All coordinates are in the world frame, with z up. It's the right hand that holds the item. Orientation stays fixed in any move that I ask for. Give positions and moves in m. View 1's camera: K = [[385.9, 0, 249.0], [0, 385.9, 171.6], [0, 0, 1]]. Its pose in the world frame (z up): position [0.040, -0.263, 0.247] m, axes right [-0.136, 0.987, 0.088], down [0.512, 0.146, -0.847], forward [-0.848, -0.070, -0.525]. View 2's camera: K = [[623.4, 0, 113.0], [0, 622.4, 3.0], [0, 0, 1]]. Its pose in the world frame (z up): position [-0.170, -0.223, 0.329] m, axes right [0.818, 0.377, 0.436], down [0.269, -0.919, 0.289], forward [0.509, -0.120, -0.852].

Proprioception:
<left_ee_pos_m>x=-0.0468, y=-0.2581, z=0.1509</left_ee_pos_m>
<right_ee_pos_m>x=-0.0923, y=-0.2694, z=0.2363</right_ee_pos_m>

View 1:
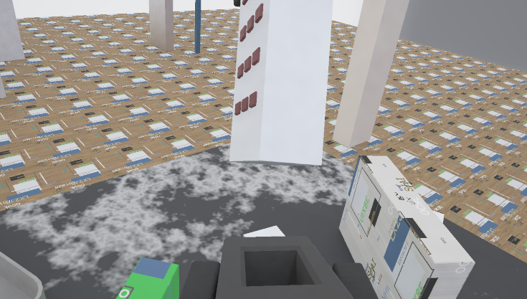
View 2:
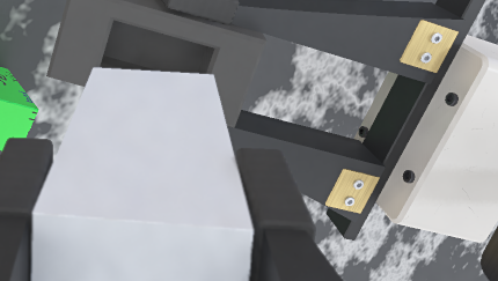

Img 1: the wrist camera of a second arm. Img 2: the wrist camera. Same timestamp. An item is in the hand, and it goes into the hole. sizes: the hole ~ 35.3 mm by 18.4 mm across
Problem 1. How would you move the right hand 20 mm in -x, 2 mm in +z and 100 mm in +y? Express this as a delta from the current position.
x=-0.0200, y=0.1000, z=0.0020

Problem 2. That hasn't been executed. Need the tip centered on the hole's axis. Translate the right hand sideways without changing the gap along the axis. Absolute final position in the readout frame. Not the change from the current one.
x=-0.0907, y=-0.2681, z=0.2374
